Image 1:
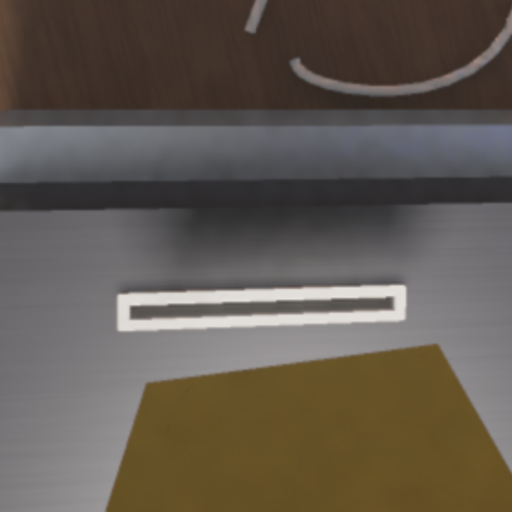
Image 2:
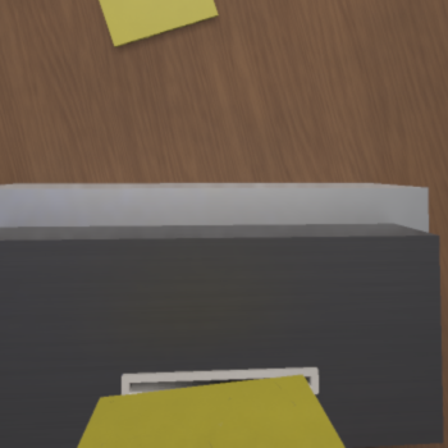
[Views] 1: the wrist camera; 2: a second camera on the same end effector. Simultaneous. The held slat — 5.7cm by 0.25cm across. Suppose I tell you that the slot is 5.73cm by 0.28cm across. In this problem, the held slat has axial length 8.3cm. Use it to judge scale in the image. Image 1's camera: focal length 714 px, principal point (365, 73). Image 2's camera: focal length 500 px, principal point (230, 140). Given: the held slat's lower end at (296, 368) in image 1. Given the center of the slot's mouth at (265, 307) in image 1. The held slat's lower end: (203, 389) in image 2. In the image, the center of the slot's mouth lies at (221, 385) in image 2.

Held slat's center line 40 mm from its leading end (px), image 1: (311, 500)
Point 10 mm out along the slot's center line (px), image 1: (264, 324)
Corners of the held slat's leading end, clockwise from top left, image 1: (146, 382), (437, 343), (438, 355), (147, 394)
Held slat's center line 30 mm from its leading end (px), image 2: (205, 444)
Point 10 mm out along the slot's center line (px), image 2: (224, 399)
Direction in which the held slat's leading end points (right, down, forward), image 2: [-0.07, 0.09, 0.99]
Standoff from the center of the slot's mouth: 17 mm
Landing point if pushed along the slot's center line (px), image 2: (201, 365)
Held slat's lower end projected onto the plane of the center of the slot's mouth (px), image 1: (294, 334)
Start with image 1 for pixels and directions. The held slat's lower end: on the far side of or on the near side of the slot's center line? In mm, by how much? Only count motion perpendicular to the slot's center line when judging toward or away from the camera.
Far side, 6 mm
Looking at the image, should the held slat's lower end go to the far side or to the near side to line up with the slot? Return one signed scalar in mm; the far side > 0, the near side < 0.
-6
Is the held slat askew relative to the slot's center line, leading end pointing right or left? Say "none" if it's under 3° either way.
none
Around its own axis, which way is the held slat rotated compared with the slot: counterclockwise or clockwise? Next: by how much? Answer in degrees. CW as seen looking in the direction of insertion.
Counterclockwise, 5°
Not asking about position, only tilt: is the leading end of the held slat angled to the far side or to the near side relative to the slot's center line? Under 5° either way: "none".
none
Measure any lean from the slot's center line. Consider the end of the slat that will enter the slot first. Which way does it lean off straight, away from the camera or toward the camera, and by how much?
Toward the camera, 2°
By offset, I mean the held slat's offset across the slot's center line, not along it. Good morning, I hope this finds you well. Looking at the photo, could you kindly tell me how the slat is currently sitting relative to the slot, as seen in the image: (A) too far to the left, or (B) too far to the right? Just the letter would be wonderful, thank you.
B
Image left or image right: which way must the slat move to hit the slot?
Image left
